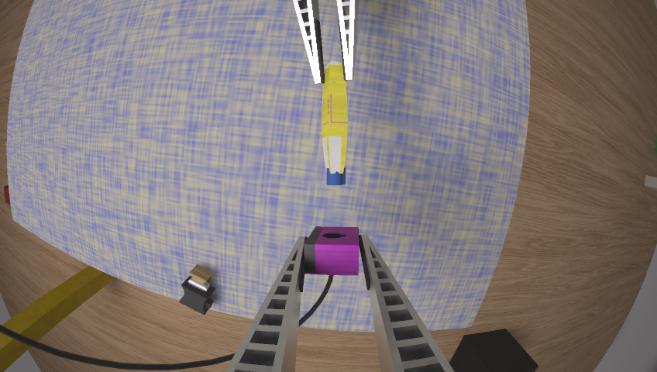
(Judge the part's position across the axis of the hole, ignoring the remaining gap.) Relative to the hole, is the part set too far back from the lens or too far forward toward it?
Too far back from the lens, 9.7 mm.
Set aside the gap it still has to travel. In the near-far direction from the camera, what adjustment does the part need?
Move it nearer the camera.
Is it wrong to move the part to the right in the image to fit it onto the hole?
Yes
